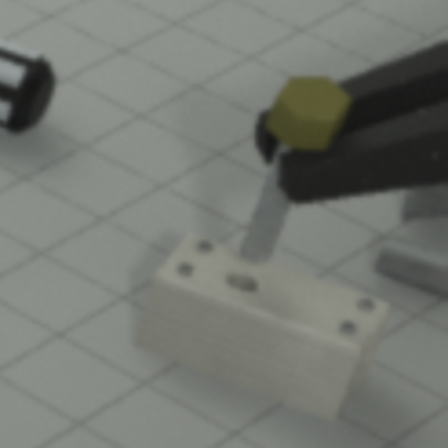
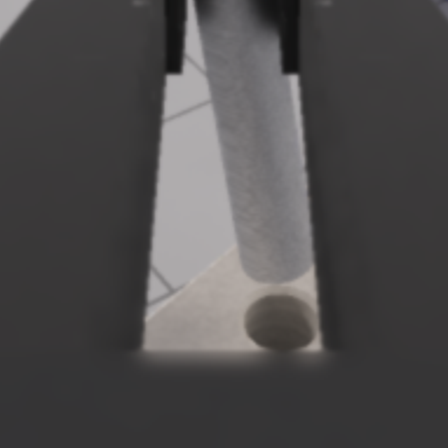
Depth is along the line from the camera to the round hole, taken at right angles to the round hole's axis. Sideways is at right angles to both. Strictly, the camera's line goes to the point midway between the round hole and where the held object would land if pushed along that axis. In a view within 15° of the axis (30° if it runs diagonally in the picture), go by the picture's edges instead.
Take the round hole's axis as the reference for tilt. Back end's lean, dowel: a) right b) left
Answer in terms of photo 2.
b
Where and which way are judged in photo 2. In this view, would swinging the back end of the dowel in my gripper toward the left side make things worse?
Yes
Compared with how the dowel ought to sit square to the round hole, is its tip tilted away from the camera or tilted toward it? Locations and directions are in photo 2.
Toward it
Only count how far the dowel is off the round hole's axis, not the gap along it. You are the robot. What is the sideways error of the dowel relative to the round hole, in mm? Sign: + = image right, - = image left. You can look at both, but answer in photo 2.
-1 mm
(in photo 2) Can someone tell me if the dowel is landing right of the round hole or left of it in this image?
It's landing left of it.
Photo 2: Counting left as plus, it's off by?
1 mm
